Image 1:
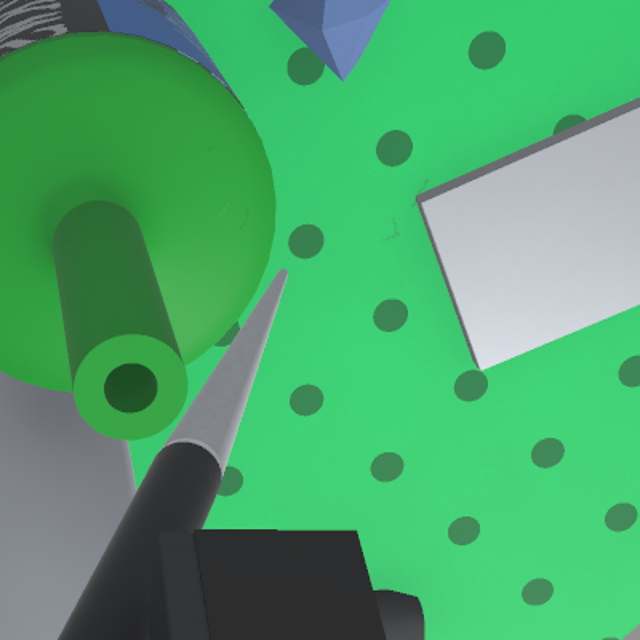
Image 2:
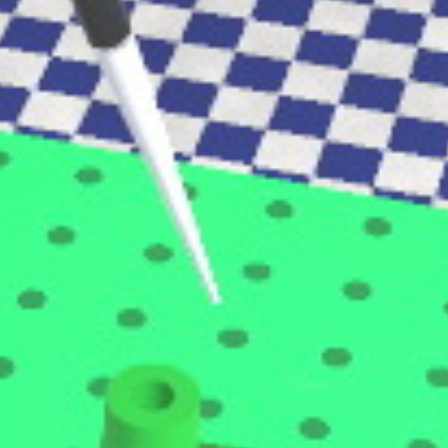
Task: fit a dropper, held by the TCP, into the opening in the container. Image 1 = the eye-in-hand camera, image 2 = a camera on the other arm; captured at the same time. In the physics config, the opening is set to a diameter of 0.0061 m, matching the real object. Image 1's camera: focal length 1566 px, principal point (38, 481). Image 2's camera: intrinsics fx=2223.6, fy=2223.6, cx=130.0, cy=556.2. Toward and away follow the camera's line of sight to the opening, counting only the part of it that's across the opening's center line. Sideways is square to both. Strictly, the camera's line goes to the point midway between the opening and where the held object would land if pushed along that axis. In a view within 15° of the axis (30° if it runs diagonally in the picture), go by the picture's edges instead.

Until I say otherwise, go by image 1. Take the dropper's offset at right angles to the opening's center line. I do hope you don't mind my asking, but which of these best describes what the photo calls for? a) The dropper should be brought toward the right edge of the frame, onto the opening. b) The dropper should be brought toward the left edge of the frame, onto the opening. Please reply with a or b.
b
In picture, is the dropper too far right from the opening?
Yes
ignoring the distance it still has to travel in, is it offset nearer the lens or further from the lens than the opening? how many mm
nearer the lens, 6.5 mm
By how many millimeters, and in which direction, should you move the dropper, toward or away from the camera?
6.5 mm away from the camera
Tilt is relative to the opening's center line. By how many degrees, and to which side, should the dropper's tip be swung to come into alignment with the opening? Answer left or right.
17 degrees, left
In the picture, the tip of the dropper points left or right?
right
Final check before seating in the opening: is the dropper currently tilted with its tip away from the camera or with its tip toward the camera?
It is tilted with its tip 7° away from the camera.
